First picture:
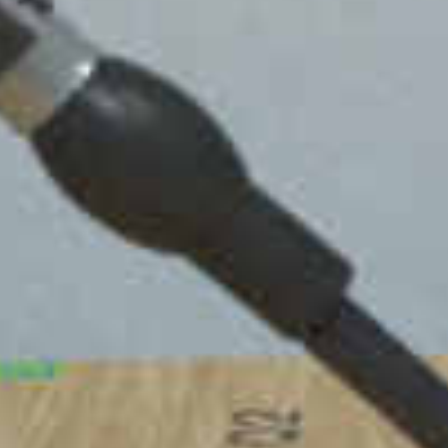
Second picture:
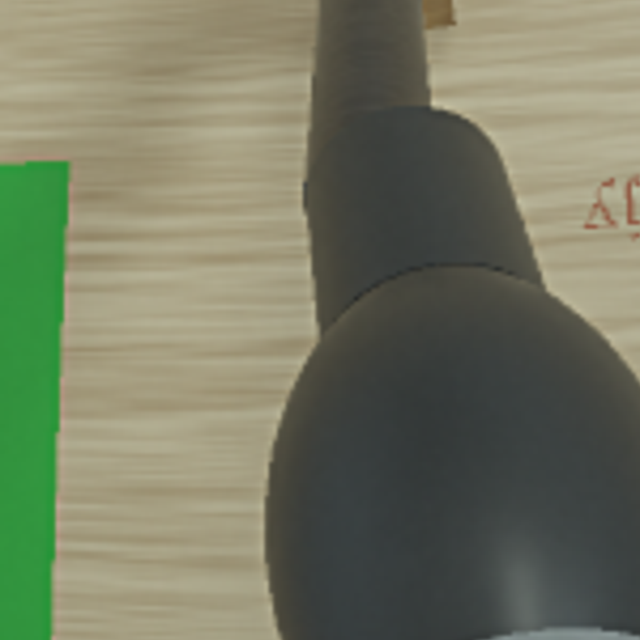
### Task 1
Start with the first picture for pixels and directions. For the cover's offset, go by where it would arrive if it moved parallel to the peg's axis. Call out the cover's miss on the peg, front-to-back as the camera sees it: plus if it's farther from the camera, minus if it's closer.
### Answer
-3.9 mm

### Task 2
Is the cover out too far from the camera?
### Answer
No

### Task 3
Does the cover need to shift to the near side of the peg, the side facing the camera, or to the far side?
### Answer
far

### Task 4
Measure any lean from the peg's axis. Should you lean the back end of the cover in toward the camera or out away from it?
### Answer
away

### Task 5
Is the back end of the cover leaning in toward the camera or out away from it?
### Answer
toward

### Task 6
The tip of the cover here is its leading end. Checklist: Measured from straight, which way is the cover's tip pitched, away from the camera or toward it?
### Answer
The tip is pitched 5° away from the camera.

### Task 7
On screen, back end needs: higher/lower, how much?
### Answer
Higher, 2°

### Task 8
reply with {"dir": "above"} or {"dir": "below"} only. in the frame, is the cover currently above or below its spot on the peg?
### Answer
{"dir": "above"}

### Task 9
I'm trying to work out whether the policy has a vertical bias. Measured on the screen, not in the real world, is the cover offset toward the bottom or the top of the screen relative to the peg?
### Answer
Top

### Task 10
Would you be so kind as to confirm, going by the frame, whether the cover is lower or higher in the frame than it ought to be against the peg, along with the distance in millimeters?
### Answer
Higher, 1.9 mm
